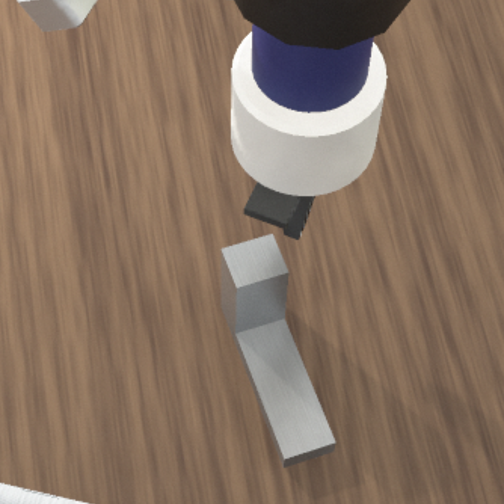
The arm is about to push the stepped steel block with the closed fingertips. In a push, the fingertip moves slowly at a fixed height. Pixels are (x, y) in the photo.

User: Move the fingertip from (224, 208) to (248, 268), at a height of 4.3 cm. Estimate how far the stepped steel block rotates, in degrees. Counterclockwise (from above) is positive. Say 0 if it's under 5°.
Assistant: 0

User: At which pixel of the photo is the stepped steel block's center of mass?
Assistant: (265, 328)

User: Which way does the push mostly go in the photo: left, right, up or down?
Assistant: down
